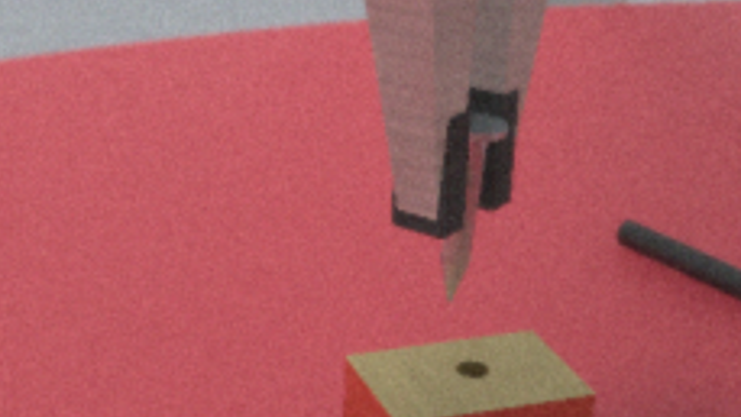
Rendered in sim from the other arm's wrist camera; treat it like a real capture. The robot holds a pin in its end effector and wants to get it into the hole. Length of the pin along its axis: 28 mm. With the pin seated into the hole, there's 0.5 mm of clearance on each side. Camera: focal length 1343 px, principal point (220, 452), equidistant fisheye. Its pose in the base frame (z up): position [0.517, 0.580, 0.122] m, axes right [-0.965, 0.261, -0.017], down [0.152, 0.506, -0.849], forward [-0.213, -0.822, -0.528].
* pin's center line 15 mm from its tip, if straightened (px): (455, 205)
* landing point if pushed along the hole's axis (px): (445, 358)
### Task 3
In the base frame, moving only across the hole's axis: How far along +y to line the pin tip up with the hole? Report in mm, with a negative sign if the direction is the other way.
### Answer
4
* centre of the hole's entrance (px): (472, 369)
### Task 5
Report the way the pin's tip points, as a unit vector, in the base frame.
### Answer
[0.04, -0.07, -1.00]
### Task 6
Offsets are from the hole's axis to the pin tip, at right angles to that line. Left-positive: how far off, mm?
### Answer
4 mm
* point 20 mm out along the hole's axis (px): (482, 245)
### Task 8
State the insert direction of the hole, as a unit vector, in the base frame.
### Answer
[0.00, 0.00, -1.00]
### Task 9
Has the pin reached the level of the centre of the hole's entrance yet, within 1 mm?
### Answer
no
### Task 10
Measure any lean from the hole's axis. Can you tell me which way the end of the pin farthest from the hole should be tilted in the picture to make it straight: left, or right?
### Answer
Left
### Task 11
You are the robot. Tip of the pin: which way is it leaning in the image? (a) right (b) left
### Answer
b
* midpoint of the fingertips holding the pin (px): (452, 213)
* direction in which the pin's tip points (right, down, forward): [-0.04, 0.82, 0.57]
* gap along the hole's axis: 10 mm
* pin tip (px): (449, 300)
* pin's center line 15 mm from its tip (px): (462, 208)
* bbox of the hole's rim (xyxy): [455, 361, 490, 377]
